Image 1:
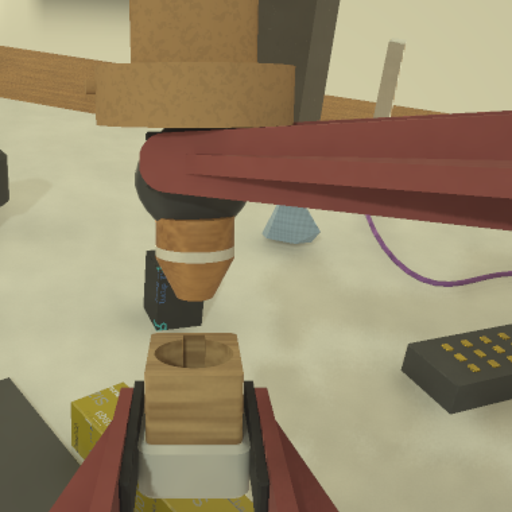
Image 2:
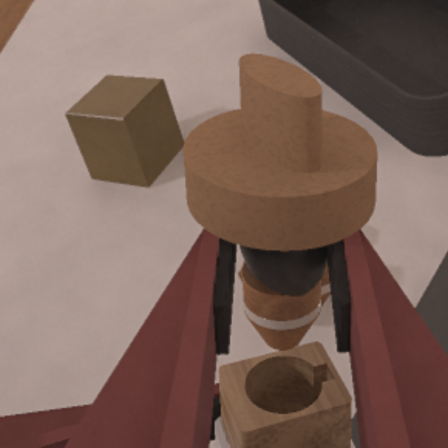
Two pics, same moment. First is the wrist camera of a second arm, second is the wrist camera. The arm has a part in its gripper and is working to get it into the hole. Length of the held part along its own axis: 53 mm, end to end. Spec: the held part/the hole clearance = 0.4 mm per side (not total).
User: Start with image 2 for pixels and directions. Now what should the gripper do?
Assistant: Roll the part 12 deg clockwise, as seen from its rear end. Then slide it straight in.

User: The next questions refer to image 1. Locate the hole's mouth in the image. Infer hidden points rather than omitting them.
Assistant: (194, 352)

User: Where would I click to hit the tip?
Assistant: (195, 295)

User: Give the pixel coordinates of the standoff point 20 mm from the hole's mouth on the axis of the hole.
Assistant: (194, 249)

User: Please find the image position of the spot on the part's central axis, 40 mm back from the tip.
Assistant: (194, 69)

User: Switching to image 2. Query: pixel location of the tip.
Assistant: (282, 337)

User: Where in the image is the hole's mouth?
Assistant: (283, 383)

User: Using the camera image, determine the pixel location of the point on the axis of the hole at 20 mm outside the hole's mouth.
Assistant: (281, 299)

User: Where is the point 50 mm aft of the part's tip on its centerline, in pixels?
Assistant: (278, 93)

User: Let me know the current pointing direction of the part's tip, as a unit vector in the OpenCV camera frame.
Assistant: [0.01, 0.93, 0.38]

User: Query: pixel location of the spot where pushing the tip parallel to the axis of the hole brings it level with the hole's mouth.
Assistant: (283, 384)

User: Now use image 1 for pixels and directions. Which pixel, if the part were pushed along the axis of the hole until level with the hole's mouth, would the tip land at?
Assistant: (195, 352)
